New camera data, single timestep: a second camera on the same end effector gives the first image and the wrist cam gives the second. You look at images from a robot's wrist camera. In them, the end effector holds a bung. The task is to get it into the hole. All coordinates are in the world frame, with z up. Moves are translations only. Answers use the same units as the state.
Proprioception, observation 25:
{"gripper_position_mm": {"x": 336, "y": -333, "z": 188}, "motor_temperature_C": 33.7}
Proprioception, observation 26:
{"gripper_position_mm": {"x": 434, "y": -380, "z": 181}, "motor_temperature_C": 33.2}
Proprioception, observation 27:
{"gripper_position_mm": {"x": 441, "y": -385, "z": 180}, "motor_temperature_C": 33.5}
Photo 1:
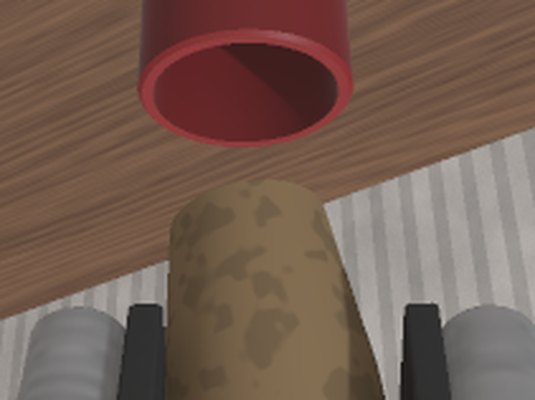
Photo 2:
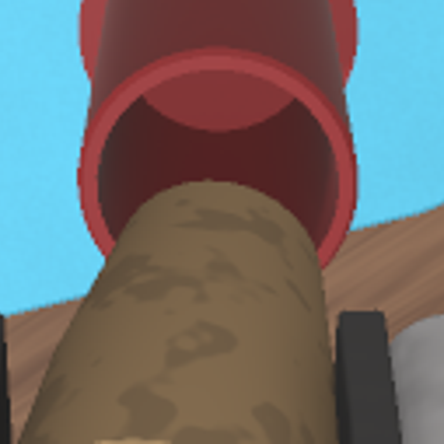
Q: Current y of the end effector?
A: -385 mm
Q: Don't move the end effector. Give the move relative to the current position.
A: {"x": 0, "y": 0, "z": 0}
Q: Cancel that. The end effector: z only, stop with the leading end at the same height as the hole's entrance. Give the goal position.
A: {"x": 441, "y": -385, "z": 168}
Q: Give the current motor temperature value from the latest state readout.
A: 33.5 C
